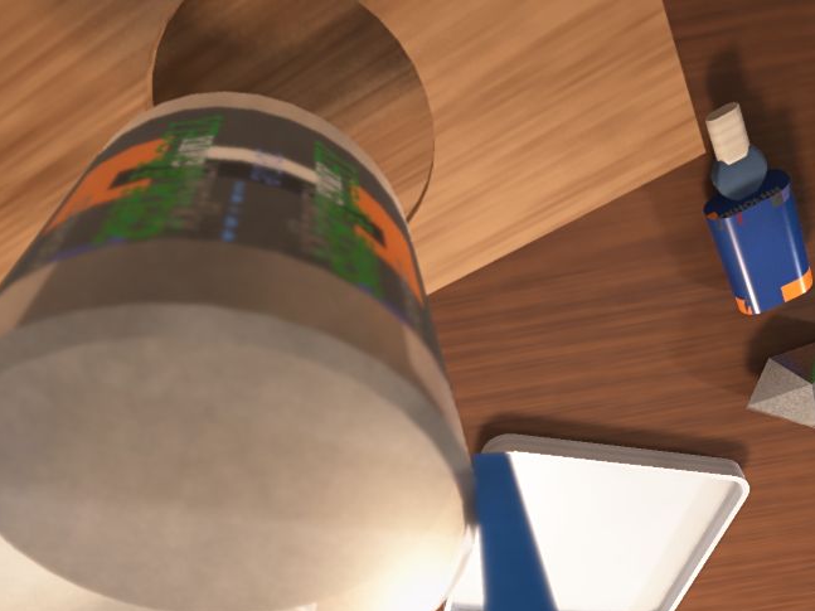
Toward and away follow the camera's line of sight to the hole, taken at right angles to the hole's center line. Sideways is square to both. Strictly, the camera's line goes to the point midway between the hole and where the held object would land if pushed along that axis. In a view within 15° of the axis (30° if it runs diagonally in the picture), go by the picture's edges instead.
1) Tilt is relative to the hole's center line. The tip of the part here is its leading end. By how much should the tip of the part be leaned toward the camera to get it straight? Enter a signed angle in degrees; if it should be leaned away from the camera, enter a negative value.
5.3°

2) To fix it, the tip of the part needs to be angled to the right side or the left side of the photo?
It needs to be angled to the right side.

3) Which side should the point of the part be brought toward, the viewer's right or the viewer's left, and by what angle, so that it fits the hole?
The viewer's right, 5.2°

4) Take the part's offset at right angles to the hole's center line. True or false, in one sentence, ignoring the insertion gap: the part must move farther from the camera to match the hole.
False, it must not move farther from the camera.
